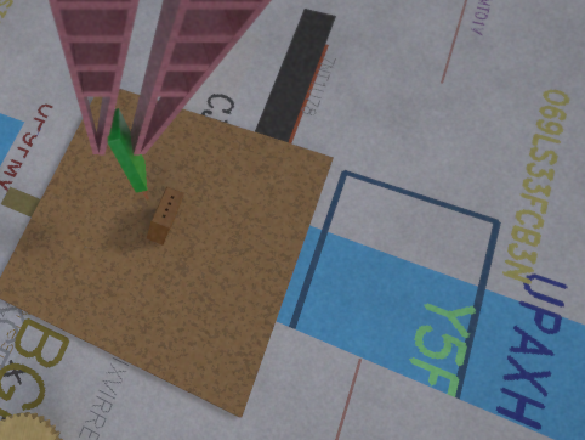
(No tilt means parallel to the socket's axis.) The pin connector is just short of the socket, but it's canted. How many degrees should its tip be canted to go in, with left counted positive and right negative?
+21°
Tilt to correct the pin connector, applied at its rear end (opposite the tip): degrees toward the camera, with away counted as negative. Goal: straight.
4°
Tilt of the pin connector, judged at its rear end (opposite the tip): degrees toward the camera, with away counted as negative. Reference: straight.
-4°
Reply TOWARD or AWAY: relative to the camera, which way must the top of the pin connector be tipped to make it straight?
TOWARD
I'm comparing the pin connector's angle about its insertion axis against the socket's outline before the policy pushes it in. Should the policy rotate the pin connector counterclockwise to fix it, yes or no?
No.
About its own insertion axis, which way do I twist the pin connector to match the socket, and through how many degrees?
Clockwise, through 27 degrees.
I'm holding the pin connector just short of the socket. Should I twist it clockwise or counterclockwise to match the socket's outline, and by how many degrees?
Clockwise, 27 degrees.
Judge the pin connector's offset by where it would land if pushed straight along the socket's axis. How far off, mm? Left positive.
8.2 mm
